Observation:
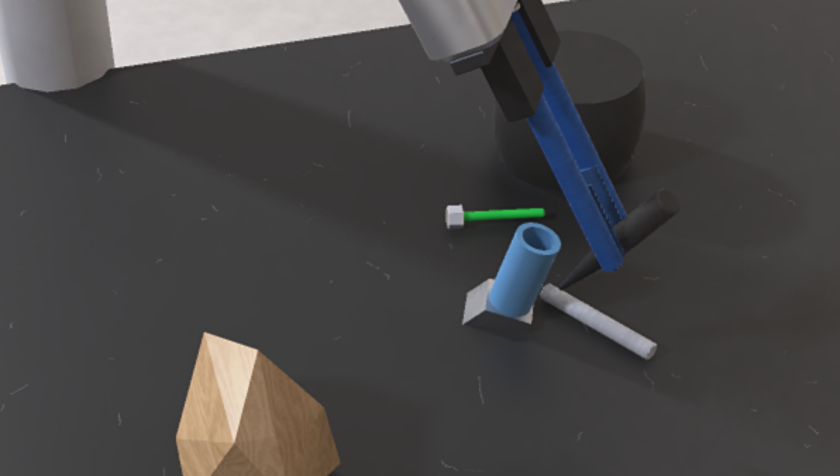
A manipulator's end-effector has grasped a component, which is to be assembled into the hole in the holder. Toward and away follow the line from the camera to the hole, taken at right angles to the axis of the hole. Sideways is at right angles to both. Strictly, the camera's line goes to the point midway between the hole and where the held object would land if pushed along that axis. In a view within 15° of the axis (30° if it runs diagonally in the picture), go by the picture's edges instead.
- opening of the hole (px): [538, 238]
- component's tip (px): [560, 288]
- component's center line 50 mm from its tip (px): [631, 230]
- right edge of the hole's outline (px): [554, 245]
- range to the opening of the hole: 63.8 cm
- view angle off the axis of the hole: 52°
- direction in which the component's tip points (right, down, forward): [-0.47, 0.50, 0.73]
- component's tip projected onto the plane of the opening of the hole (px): [554, 301]
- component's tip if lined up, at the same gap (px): [544, 225]
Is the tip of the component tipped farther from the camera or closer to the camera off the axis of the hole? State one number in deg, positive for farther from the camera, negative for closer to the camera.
3
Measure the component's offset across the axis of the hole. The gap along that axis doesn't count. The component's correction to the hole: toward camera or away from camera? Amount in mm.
Away from camera, 38 mm.
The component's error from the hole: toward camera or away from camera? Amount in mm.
Toward camera, 38 mm.
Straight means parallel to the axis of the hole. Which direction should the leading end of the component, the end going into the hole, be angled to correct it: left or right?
right
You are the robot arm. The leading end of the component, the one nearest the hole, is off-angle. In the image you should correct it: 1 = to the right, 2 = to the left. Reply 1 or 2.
1
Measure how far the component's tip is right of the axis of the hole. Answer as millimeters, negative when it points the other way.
19
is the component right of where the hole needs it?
yes
